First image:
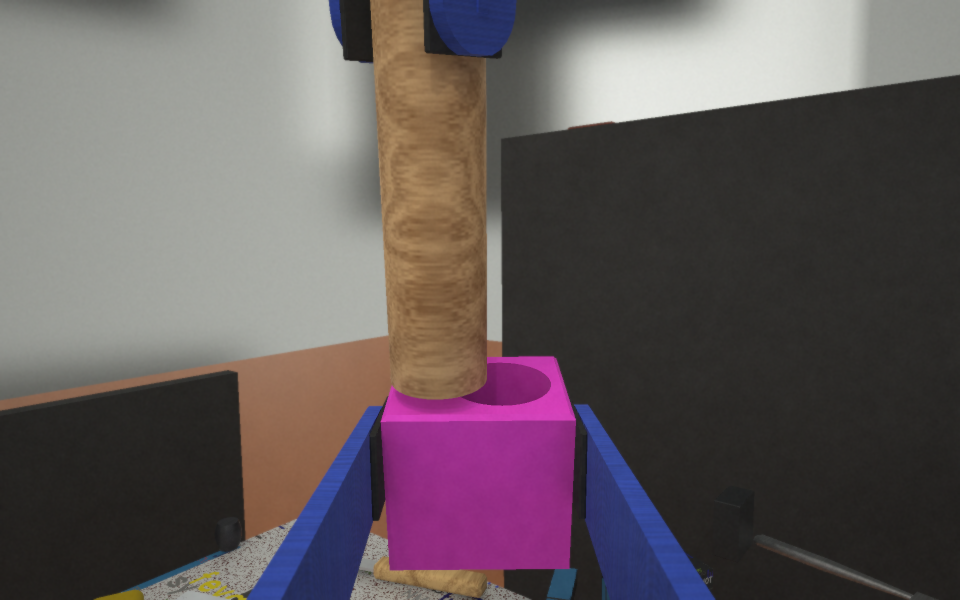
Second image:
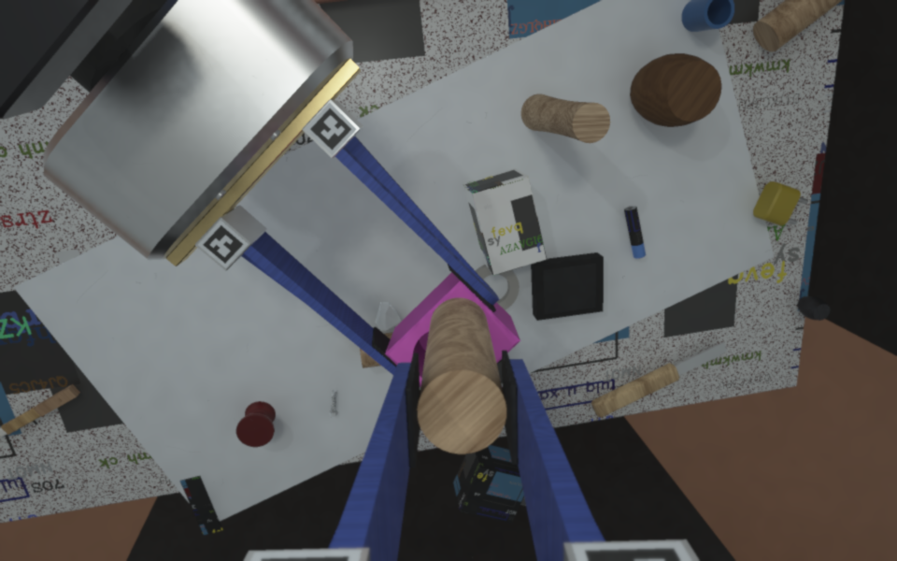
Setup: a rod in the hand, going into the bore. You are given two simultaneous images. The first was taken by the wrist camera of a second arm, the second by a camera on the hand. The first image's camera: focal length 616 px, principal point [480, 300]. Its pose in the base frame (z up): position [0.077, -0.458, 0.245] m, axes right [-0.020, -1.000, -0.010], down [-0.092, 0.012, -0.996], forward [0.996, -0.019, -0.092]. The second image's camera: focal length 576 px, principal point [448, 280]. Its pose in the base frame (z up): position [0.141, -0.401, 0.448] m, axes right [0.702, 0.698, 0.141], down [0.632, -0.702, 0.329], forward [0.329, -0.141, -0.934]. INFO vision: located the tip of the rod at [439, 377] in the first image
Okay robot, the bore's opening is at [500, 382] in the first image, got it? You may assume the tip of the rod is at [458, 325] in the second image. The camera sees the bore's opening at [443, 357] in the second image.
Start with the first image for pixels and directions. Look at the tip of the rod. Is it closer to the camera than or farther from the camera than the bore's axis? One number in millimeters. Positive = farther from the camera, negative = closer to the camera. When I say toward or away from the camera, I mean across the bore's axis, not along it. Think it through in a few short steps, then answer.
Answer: The first image: tip at [439, 377], bore at [500, 382]
The second image: tip at [458, 325], bore at [443, 357]
Let g be the gap along the axis, d the offset away from the first image's camera, and s the offset to the right in the first image
s ≈ -17.2 mm
In the first image it looks 1.1 mm out along the axis: 0.91 g + 0.42 d + 0.02 s = 1.1
In the second image it looks 6.4 mm across the axis (right is positive): 0.75 d - 0.66 s = 6.4
Solving: g = 4.6 mm, d = -6.6 mm
Final answer: -6.6

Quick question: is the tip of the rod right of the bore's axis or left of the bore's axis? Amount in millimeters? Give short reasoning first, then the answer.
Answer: Tip at [439, 377], bore at [500, 382]
Gap along the axis ≈ 4.7 mm
Pushed straight in, it lands at [439, 393]
Its miss has a component of 60.9 px left
Scale that way ≈ 3.55 px/mm
Offset = 60.9 / 3.55 = 17.2 mm
Final answer: 17.2 mm left

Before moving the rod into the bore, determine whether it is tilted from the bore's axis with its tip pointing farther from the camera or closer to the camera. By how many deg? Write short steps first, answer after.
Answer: If it were straight, the rod would be seen about 66° from end-on
It's seen about 66° from end-on
Its back end leans 66 - 66 = 0°
Final answer: 0 deg
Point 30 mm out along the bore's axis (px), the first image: [501, 281]
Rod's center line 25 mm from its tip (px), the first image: [436, 290]
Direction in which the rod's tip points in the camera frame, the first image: [0.01, 0.95, 0.30]
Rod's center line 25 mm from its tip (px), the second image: [459, 341]
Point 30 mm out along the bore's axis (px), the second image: [441, 380]
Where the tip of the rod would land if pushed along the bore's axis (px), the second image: [458, 322]

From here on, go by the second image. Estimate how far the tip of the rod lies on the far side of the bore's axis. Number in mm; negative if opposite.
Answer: -17.0

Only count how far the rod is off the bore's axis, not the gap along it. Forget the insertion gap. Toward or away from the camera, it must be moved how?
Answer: Away from the camera
